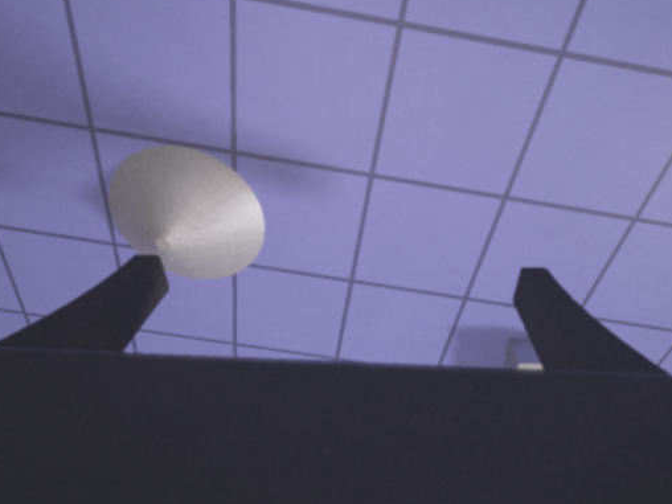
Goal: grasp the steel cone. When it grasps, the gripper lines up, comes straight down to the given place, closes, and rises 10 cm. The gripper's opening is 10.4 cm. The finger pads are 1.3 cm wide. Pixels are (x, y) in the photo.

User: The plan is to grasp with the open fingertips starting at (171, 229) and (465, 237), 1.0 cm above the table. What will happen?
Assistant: A finger hits the steel cone on the way in.
